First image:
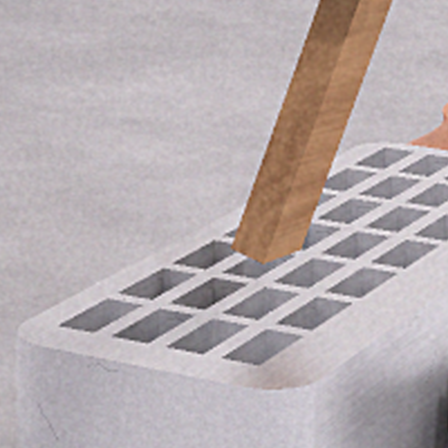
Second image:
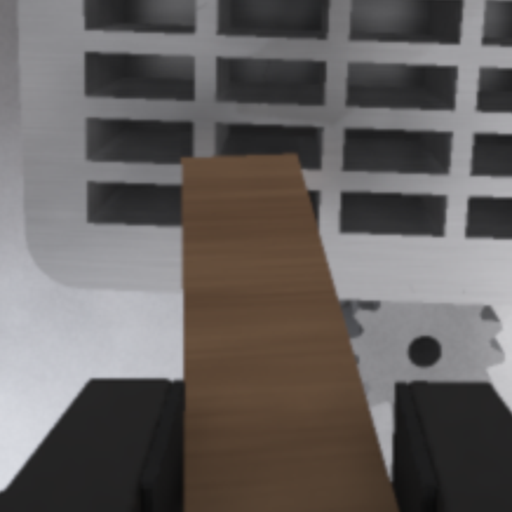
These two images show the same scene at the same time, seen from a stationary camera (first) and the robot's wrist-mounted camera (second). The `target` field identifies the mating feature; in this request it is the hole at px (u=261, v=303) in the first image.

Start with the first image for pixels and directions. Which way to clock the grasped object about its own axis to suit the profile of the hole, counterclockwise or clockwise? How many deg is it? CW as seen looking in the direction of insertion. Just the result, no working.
Clockwise, 2°
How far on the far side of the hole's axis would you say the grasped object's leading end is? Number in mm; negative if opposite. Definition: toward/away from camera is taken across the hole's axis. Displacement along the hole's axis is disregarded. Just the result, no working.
-4.6
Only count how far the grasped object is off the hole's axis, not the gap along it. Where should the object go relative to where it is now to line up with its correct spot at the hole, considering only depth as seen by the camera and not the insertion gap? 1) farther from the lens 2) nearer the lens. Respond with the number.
1
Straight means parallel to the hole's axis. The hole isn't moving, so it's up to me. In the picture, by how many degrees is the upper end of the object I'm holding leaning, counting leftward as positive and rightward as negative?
-17°
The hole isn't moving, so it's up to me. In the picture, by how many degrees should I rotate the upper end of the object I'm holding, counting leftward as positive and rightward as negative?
17°
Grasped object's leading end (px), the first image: (265, 250)
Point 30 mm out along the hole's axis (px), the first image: (267, 145)
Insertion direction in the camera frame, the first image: [-0.06, 0.94, 0.33]
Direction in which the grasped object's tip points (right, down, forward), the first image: [-0.35, 0.89, 0.28]
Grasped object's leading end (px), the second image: (239, 175)
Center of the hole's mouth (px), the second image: (268, 146)
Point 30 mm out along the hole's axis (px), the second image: (261, 188)
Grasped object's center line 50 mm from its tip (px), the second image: (273, 412)
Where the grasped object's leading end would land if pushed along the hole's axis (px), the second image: (244, 159)
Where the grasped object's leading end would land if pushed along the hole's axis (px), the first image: (263, 311)
